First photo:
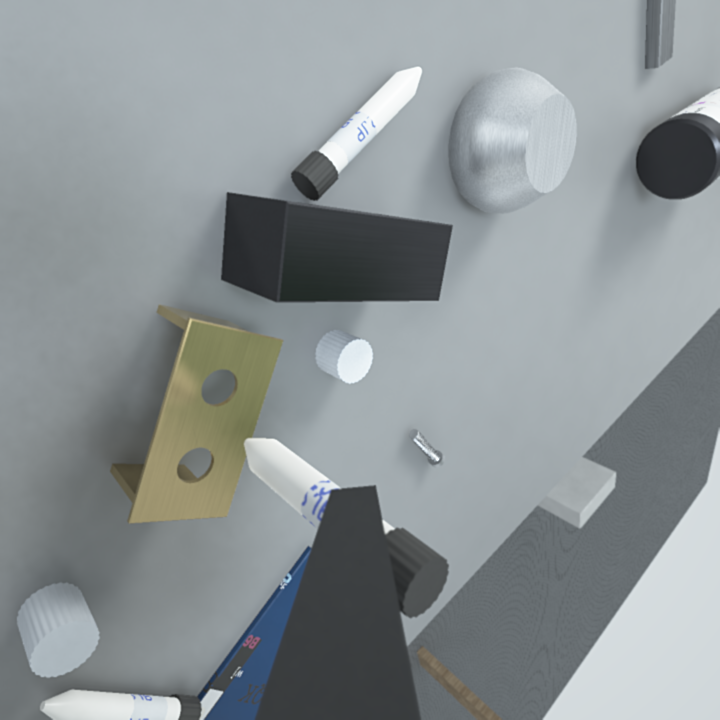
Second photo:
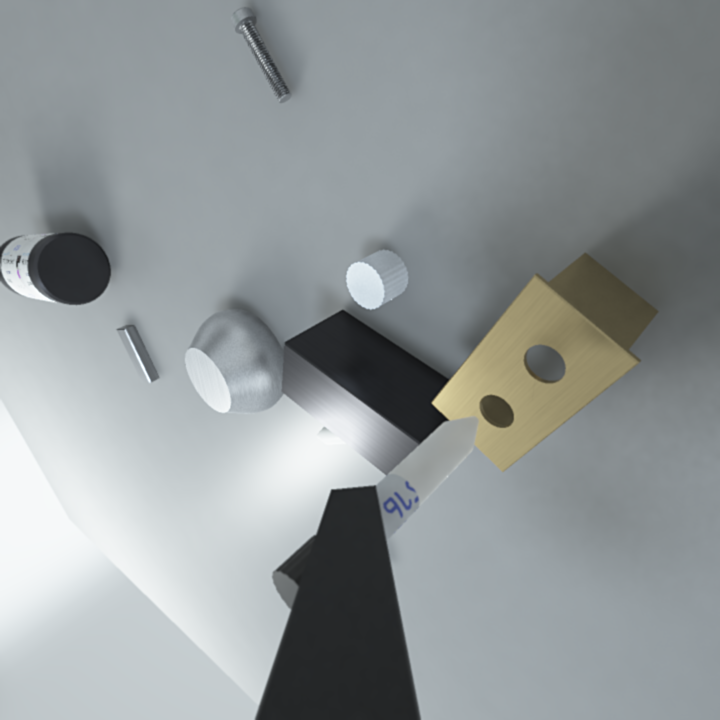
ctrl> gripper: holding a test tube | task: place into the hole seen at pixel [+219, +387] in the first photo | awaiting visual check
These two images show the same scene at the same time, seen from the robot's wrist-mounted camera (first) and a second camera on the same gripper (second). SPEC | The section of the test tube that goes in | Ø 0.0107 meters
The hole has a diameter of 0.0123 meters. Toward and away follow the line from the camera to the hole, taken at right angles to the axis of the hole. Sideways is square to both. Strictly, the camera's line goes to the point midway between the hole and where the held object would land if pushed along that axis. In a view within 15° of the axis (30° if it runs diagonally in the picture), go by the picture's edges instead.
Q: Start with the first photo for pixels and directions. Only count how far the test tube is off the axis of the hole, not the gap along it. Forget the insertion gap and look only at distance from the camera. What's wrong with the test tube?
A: Too far from the camera.
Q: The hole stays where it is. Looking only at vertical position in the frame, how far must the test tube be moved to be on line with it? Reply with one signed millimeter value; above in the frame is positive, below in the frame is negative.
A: +8 mm
